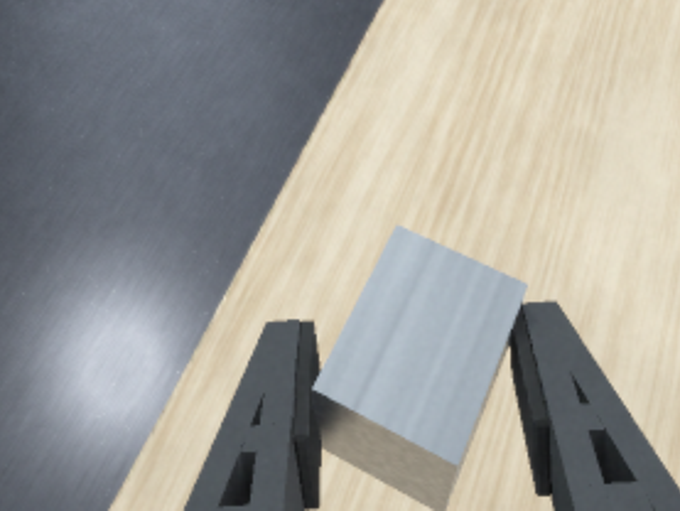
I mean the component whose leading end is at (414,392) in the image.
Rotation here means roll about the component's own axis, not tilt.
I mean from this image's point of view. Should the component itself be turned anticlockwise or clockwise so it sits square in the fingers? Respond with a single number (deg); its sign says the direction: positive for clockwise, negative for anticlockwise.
-29
